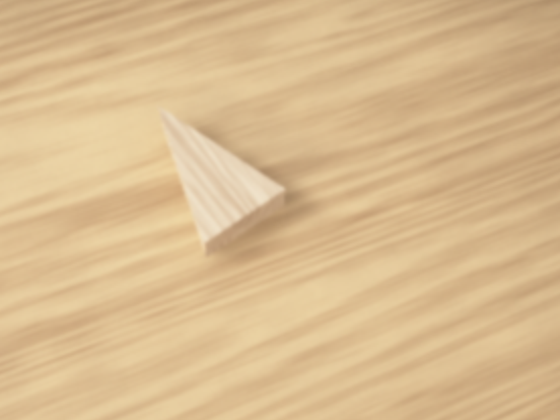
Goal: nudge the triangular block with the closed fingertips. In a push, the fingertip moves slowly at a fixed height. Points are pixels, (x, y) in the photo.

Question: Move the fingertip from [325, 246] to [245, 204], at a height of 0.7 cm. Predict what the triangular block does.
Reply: It slides along with almost no turn.
